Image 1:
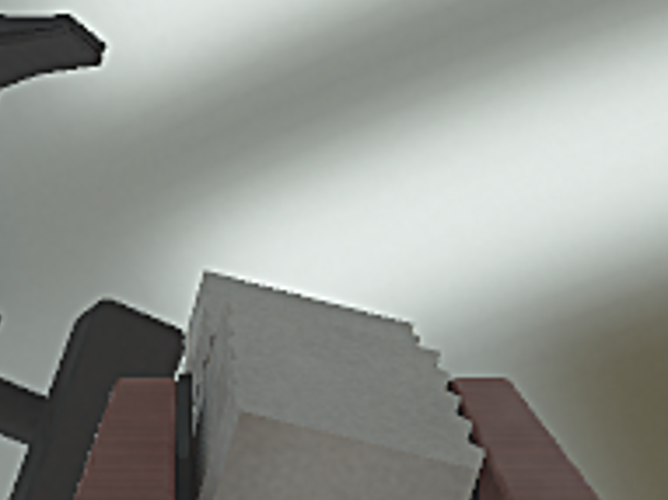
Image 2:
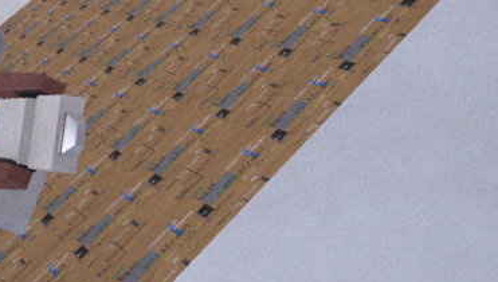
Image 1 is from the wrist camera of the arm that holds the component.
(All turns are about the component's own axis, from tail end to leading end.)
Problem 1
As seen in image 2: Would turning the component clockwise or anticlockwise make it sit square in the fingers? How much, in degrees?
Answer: 15° clockwise
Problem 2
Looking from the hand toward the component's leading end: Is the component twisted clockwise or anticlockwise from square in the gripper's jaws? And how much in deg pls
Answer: 15° clockwise
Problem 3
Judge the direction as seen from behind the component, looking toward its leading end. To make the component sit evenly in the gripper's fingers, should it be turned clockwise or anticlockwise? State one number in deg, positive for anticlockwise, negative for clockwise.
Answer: 15
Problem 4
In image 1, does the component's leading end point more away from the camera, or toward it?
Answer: Away
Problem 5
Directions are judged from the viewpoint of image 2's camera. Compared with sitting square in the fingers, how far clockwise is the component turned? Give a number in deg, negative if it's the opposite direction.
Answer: -15
